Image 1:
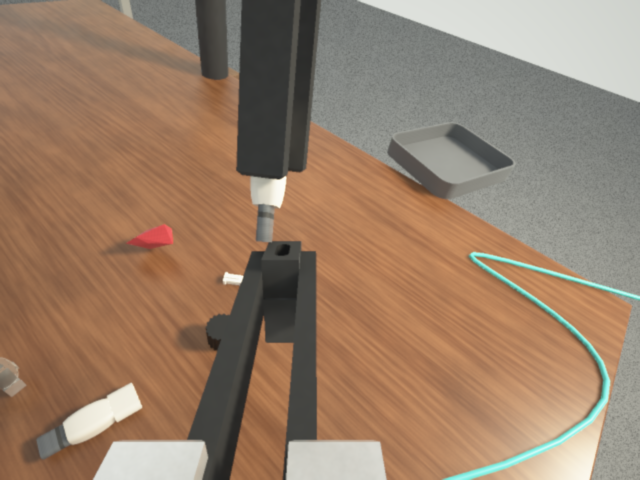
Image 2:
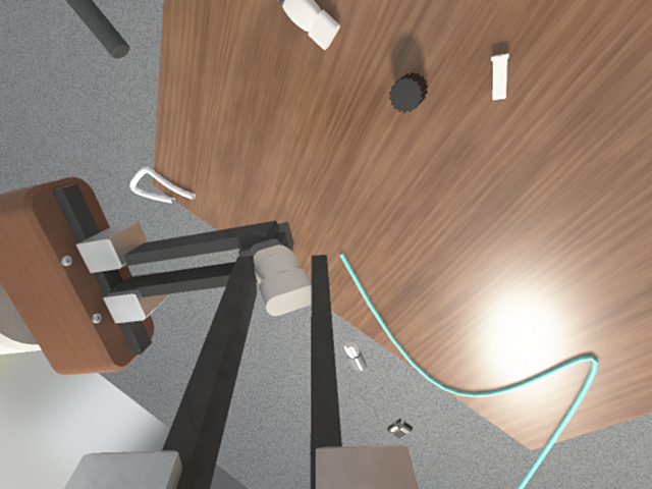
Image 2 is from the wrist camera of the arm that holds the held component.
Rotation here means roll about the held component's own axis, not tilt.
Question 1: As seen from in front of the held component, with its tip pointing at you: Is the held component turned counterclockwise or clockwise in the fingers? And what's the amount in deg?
10 degrees clockwise
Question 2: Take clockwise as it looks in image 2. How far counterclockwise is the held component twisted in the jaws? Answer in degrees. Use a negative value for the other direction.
10
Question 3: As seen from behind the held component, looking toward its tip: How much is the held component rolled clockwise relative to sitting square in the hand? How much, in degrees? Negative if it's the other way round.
-10
